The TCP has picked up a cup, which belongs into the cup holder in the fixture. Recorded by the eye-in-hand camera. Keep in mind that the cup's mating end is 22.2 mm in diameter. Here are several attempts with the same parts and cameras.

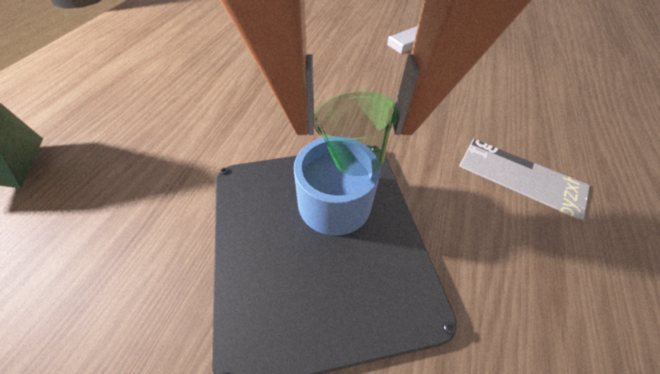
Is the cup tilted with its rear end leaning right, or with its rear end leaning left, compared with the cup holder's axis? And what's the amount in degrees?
10.9° left
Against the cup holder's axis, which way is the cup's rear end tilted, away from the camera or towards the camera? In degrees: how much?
5.4° away
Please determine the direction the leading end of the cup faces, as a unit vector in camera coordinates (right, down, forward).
[0.18, 0.67, 0.72]

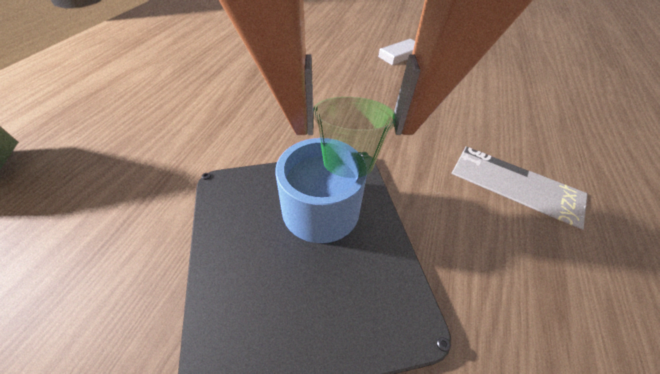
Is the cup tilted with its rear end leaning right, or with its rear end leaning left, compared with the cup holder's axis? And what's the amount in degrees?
1.0° right
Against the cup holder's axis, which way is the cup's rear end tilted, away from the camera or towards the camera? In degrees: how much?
13.0° away
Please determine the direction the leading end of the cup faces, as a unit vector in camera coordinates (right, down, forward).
[-0.05, 0.80, 0.60]

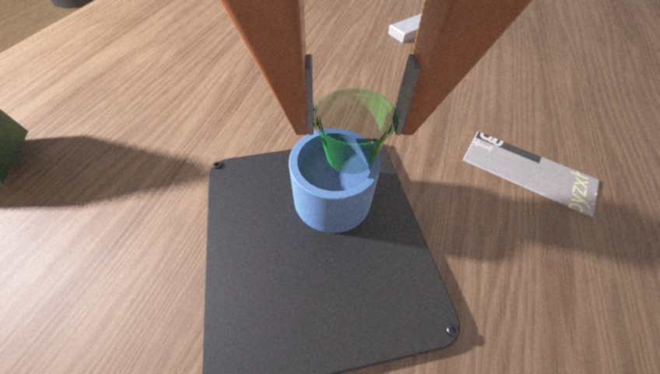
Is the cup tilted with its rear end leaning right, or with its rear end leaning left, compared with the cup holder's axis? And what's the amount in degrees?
1.1° left
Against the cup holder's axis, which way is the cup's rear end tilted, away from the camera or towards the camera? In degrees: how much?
0.0°
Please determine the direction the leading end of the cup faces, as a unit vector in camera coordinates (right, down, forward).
[0.02, 0.58, 0.82]

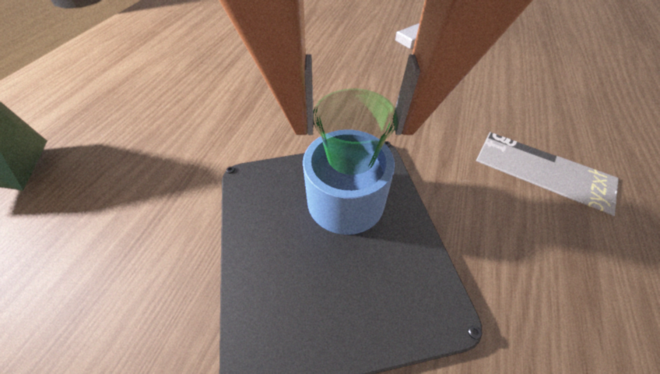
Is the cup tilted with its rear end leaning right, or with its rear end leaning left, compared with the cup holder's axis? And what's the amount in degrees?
0.0°
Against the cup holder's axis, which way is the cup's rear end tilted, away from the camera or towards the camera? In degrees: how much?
0.0°
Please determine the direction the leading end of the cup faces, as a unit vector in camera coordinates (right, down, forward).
[0.03, 0.60, 0.80]

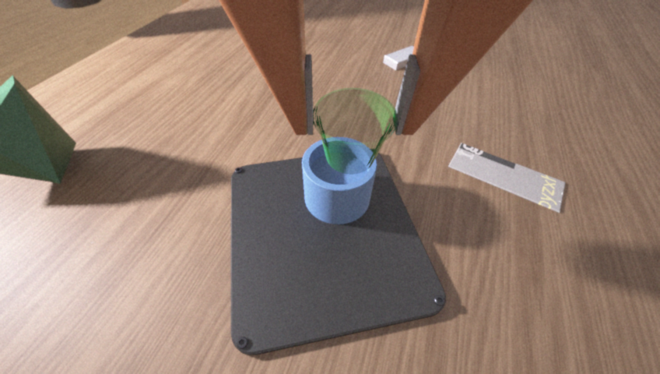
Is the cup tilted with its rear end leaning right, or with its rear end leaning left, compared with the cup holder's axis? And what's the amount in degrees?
0.5° right
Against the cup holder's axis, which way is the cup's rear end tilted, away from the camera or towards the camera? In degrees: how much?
4.1° towards
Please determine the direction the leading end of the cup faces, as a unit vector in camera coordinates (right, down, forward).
[0.00, 0.59, 0.81]

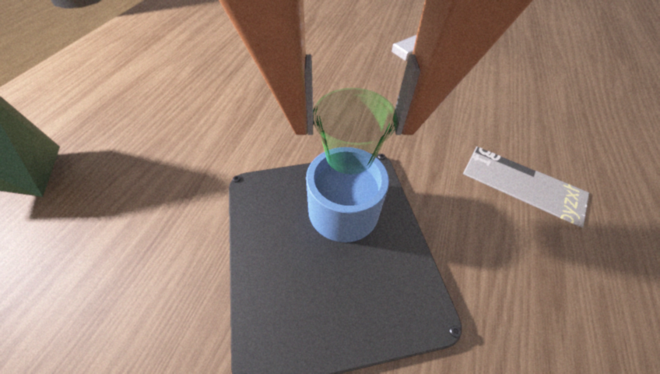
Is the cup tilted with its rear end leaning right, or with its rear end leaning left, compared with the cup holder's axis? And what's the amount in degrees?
0.0°
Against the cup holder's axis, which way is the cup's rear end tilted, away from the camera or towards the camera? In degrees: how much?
0.0°
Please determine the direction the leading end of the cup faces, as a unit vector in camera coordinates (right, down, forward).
[0.00, 0.59, 0.81]

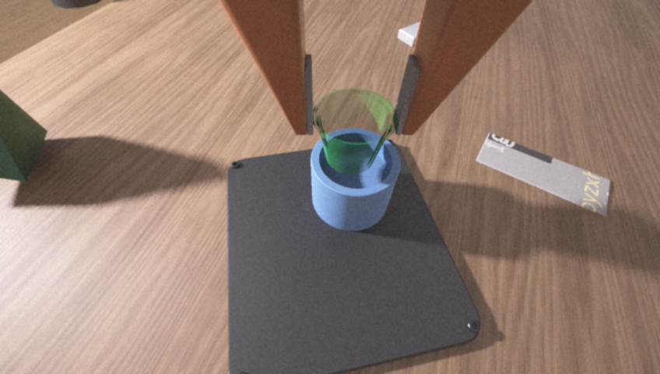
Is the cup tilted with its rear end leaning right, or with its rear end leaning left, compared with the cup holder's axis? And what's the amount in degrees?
0.2° left
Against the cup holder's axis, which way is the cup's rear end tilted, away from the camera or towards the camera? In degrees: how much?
0.1° towards
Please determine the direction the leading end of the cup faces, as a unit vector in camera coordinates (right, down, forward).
[0.00, 0.59, 0.81]

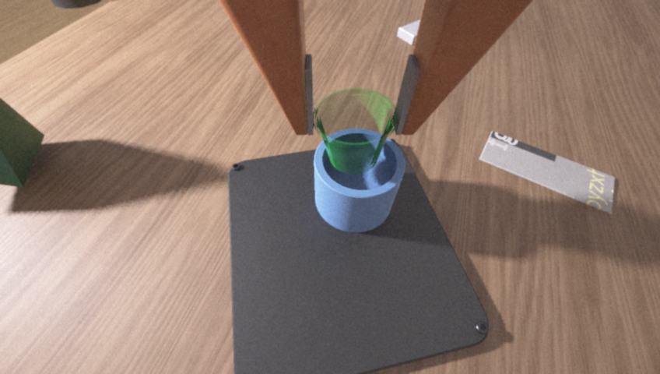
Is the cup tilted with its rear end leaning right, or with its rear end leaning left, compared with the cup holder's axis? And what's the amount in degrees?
4.0° left
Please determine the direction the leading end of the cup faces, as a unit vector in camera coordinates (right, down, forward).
[0.07, 0.58, 0.81]
